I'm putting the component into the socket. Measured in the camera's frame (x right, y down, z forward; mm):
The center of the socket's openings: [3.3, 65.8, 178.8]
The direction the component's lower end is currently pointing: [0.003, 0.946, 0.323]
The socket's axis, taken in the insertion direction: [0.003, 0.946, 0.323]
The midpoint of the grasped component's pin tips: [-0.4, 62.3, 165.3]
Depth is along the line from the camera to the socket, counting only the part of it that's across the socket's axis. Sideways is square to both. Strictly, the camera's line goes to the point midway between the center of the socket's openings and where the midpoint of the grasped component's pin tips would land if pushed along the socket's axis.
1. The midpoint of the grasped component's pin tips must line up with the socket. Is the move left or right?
Right

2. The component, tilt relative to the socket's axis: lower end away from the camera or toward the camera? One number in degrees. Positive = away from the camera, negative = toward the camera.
0.0

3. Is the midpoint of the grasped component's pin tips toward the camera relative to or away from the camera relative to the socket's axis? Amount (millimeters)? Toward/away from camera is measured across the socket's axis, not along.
Toward, 12 mm
